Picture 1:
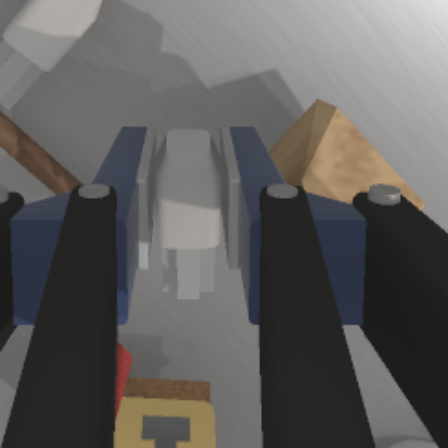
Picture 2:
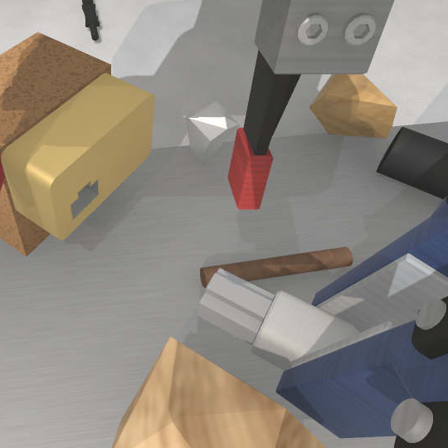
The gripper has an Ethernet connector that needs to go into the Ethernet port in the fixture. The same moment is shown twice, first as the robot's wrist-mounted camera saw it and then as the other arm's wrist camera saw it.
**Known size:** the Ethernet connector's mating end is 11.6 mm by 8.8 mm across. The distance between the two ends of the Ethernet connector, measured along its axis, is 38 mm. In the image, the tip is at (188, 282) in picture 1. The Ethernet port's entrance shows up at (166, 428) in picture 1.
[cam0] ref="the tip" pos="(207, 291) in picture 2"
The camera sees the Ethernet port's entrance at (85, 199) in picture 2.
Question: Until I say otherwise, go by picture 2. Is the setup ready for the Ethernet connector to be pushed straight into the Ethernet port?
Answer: No. Tilt the Ethernet connector's tail end 5° toward the bottom of the picture, pivoting on its tip. Move the Ethernet connector 3.5 mm toward the top of the picture and 1.3 mm nearer to the camera. Then slide it straight in.
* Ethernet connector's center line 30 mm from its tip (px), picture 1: (188, 173)
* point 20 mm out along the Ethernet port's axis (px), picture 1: (171, 367)
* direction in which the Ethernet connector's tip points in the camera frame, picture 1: [0.00, 0.92, 0.40]
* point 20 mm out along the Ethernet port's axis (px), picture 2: (141, 233)
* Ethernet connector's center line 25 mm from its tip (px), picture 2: (305, 341)
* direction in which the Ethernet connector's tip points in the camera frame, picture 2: [-0.83, -0.40, 0.39]
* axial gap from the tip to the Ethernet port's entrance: 42.8 mm
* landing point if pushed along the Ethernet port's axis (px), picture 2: (80, 210)
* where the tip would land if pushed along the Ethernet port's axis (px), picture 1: (176, 418)
